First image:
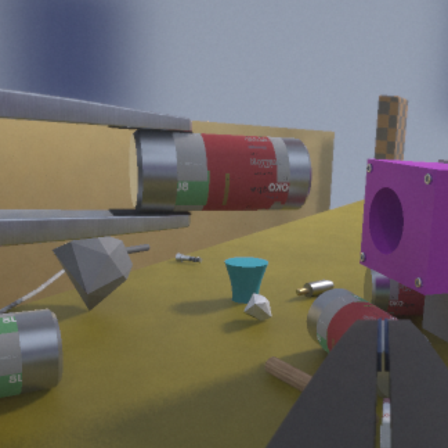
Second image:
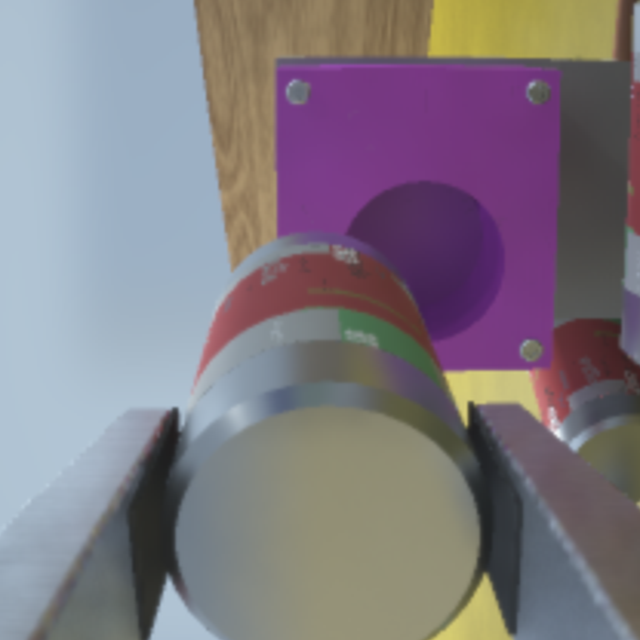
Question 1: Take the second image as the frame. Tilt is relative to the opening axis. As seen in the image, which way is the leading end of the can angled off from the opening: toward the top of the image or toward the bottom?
top
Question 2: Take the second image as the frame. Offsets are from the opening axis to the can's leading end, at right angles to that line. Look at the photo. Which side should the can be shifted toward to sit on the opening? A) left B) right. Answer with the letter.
B
